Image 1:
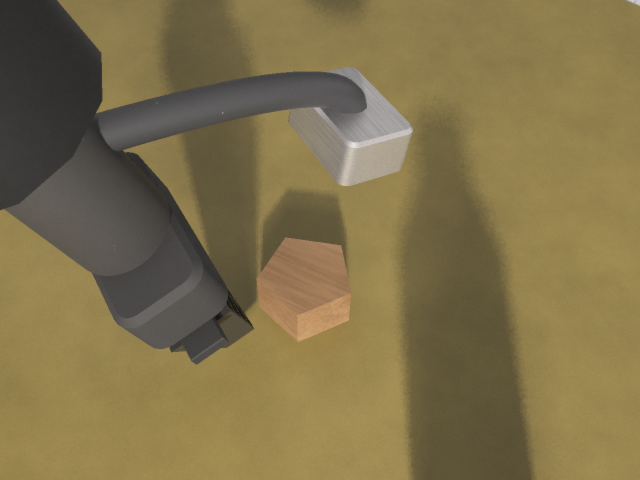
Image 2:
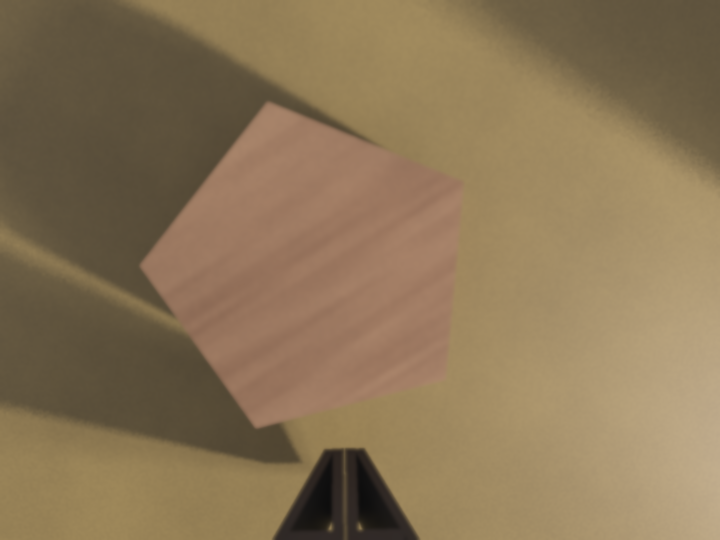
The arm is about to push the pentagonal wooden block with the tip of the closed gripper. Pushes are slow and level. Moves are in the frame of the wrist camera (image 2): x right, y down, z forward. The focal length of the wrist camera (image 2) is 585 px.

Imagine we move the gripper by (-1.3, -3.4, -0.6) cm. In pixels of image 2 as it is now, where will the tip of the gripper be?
(274, 313)

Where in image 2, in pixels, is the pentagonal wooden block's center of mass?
(318, 261)

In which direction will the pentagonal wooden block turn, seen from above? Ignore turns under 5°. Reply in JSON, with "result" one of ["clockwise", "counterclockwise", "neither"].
{"result": "clockwise"}
